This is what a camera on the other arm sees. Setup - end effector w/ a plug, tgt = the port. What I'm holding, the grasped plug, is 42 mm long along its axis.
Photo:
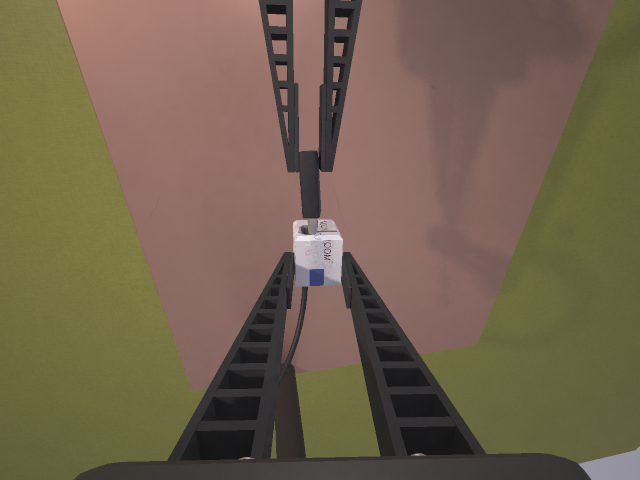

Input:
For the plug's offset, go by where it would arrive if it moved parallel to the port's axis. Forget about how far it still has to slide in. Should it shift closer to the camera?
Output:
No
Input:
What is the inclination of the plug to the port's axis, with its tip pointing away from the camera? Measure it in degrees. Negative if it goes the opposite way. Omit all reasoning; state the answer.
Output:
-3.7
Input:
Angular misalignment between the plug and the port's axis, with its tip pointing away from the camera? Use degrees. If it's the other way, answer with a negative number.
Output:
-3.7
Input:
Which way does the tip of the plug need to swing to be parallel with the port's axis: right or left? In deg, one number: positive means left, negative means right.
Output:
3.7
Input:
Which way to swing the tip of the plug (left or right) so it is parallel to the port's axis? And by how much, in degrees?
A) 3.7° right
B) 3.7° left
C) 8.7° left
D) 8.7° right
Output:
B
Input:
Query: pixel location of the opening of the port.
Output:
(305, 229)
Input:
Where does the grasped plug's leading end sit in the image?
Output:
(313, 230)
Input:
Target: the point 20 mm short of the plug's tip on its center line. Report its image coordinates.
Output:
(311, 194)
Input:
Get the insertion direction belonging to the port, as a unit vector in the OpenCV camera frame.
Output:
[-0.01, 0.93, 0.37]
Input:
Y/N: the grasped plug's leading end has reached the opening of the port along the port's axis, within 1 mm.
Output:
yes
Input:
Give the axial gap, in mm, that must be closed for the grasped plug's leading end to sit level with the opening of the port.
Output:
0.6 mm
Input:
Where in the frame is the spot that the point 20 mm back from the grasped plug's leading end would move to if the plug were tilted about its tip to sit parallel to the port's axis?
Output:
(313, 195)
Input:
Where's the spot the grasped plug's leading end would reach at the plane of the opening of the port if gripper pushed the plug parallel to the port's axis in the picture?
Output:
(313, 231)
